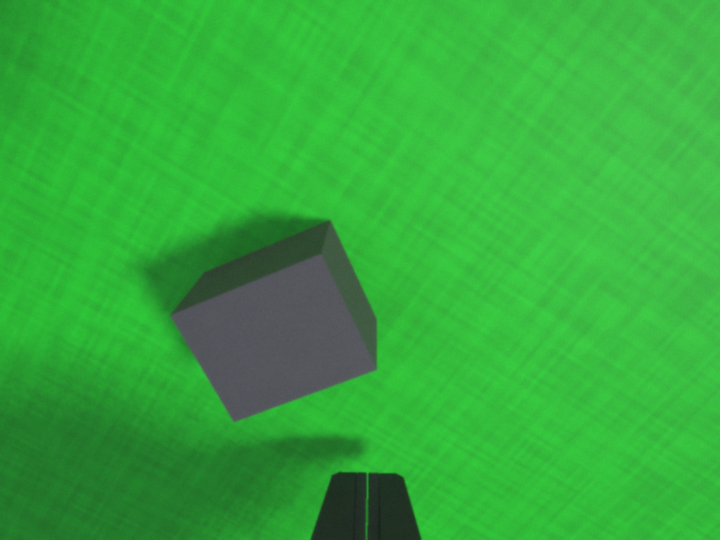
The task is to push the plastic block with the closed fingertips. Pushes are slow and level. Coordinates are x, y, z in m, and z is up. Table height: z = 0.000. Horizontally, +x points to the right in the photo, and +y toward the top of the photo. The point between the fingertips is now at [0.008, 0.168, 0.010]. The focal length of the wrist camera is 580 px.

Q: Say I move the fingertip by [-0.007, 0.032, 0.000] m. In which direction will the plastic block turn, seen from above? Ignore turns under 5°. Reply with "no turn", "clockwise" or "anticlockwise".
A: anticlockwise

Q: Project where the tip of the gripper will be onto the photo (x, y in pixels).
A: [332, 335]

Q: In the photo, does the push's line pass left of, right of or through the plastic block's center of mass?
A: Right of it
